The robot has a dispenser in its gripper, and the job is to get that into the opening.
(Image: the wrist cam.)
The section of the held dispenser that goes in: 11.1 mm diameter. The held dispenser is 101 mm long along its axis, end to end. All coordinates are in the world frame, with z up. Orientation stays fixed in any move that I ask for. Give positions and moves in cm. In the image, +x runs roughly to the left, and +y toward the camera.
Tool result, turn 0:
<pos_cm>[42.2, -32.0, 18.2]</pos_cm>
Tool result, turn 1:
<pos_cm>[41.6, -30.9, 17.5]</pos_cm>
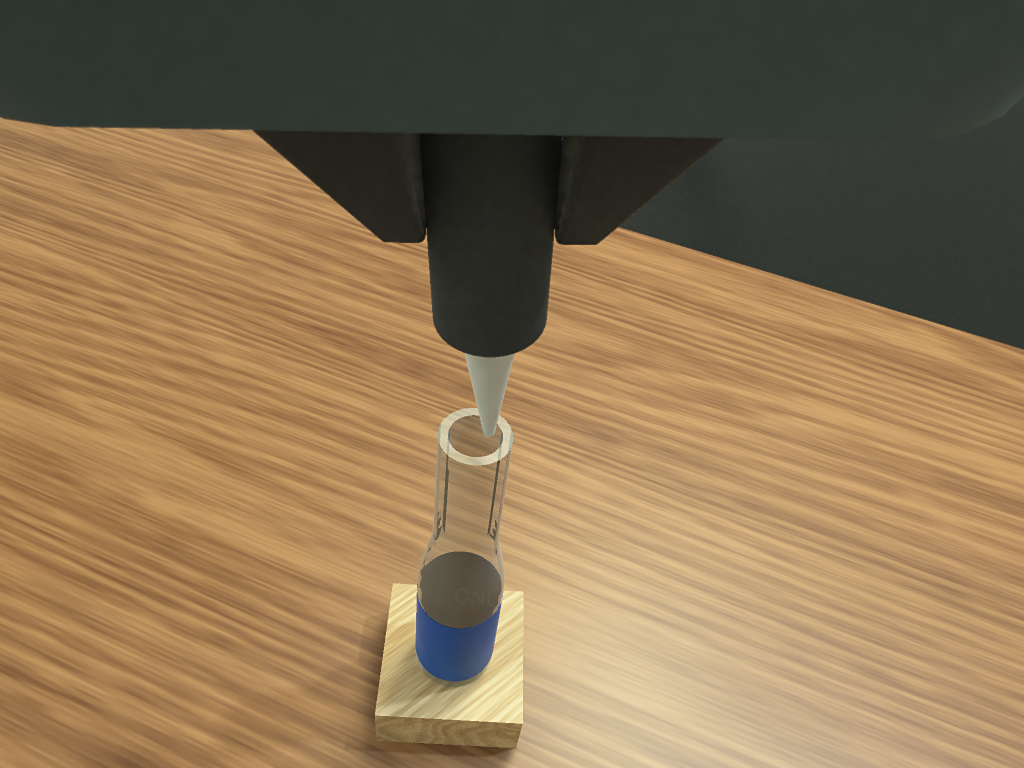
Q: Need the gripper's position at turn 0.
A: [42.2, -32.0, 18.2]
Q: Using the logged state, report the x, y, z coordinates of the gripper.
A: [41.6, -30.9, 17.5]
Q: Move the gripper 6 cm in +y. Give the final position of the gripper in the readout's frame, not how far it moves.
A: [41.6, -24.9, 17.5]
